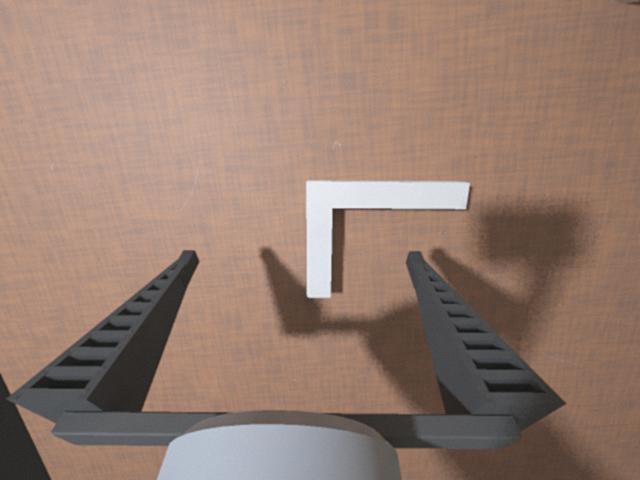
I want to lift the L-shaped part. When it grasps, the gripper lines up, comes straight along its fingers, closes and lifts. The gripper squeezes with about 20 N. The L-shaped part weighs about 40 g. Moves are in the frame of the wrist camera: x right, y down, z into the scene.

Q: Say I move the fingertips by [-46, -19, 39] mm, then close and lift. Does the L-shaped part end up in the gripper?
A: No.

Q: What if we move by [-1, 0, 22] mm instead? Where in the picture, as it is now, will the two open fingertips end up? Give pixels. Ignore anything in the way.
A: [212, 253] and [392, 254]
